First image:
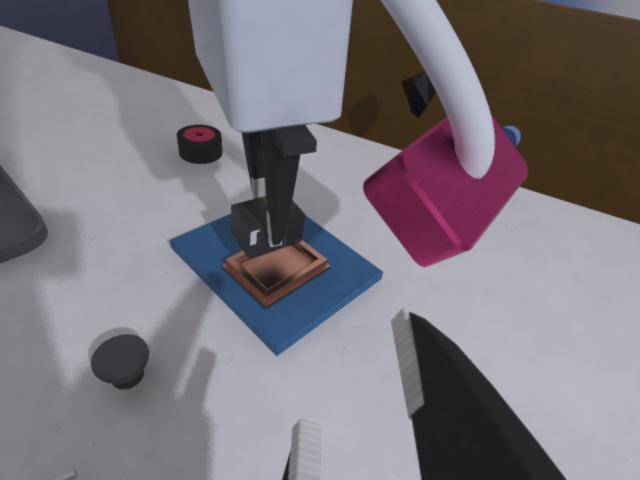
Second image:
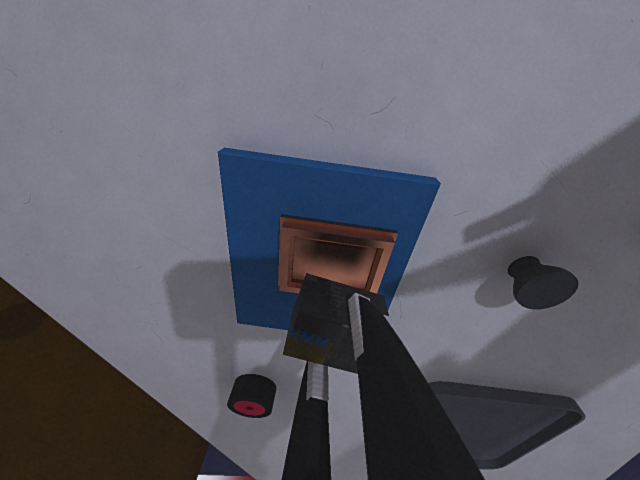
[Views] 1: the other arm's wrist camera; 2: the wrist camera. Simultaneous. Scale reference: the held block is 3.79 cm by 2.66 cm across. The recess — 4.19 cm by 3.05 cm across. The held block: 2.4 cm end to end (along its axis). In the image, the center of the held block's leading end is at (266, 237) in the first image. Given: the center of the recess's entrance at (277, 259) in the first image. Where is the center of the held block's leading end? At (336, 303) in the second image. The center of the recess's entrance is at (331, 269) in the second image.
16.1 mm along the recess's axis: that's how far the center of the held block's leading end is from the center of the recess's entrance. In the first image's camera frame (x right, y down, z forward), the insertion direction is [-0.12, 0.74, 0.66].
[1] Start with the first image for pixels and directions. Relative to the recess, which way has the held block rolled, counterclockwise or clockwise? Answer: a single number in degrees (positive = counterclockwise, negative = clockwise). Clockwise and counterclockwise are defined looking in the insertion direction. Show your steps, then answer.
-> Across its leading end, its midline runs from (240, 246) to (290, 230)
Matched to the recess, that would run from (243, 249) to (287, 227)
So it's rolled about 10° clockwise
So: -10
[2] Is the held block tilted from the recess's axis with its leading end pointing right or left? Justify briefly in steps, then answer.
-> Leading end at (266, 237)
10 mm back along its center line: (267, 226)
If it were straight, that would be at (266, 226)
The difference has a component of 0.7 px right
At about 1.58 px/mm, that's 0.7 / 1.58 = 0.4 mm
Its tail end leans asin(0.4 / 10) = 2° that way, so its leading end points left
So: left
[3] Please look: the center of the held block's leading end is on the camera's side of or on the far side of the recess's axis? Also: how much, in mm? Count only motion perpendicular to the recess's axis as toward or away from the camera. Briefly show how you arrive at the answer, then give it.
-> The first image: leading end at (266, 237), recess at (277, 259)
The second image: leading end at (336, 303), recess at (331, 269)
Let g be the gap along the axis, d the offset away from the first image's camera, and s the offset to the right in the first image
s ≈ -8.0 mm
In the first image it looks 13.7 mm out along the axis: 0.72 g + 0.69 d + 0.01 s = 13.7
In the second image it looks 3.0 mm across the axis (right is positive): -0.73 d - 0.68 s = 3.0
Solving: g = 15.9 mm, d = 3.3 mm
So: 3.3 mm to the far side
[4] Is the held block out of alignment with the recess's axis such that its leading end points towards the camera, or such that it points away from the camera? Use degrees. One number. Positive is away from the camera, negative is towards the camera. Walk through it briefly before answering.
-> Leading end at (266, 237)
10 mm back along its center line: (267, 226)
If it were straight, that would be at (266, 226)
The difference has a component of 0.5 px towards the camera
At about 0.99 px/mm, that's 0.5 / 0.99 = 0.5 mm
Its tail end leans asin(0.5 / 10) = 3° that way, so its leading end points away from the camera
So: 3
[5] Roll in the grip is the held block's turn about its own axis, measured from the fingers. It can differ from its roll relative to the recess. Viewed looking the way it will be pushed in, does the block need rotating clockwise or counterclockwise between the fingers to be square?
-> clockwise
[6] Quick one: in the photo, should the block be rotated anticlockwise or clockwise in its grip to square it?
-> It should be rotated clockwise in its grip.
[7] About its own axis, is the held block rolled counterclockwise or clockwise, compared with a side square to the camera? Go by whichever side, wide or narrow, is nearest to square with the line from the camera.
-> counterclockwise
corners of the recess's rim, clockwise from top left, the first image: (238, 260), (286, 235), (315, 258), (267, 286)
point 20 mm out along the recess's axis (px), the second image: (330, 297)
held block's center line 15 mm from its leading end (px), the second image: (335, 328)
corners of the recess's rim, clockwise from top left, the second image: (293, 239), (378, 251), (365, 294), (290, 284)
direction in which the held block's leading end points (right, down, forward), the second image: [0.07, -0.50, 0.86]
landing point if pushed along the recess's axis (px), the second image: (336, 280)
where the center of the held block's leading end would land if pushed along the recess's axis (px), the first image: (265, 255)
